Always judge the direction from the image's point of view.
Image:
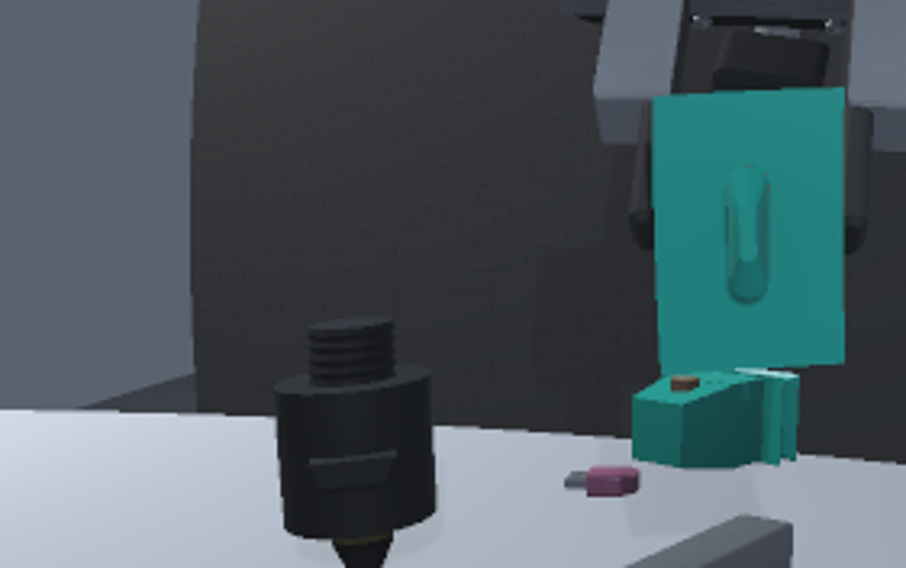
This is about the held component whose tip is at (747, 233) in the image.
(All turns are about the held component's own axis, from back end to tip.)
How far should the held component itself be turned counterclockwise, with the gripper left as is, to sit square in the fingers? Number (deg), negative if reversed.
-5
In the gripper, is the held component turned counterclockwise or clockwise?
Counterclockwise
